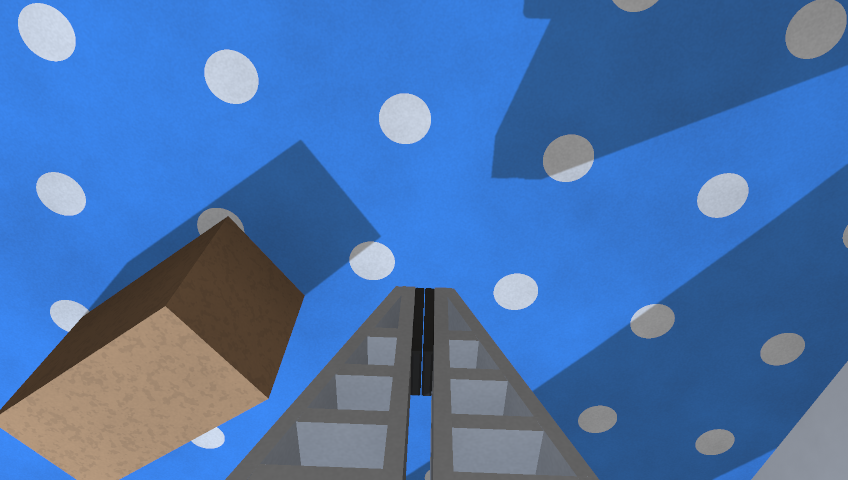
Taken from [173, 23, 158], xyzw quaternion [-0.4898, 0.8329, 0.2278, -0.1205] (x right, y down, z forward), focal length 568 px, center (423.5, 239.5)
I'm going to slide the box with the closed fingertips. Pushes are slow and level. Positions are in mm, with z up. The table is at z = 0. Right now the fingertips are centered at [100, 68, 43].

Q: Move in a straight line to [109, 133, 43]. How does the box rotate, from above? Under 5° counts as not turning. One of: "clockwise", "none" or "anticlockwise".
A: none
